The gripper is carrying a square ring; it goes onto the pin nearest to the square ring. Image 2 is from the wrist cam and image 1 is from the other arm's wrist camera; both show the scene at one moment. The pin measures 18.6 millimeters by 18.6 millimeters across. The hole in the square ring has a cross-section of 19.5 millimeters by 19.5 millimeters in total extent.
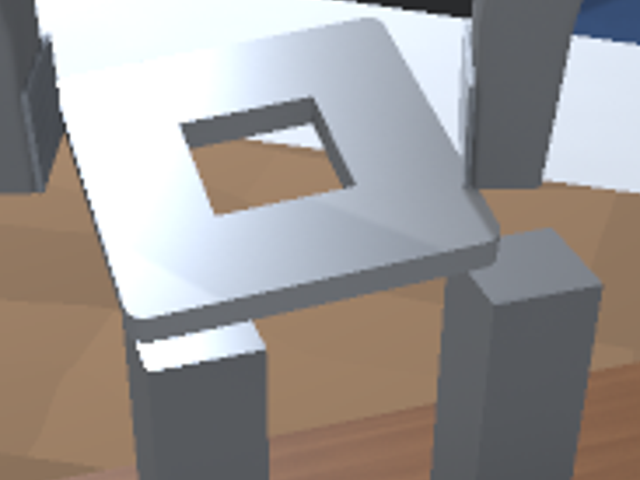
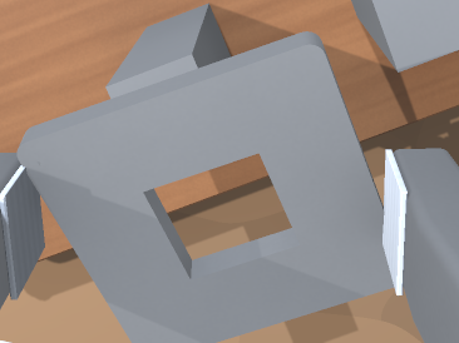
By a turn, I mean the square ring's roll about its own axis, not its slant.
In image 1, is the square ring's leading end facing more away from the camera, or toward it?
Away

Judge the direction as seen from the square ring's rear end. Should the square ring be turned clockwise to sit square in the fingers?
Yes

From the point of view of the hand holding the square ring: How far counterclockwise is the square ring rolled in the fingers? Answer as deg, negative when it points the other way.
19.5
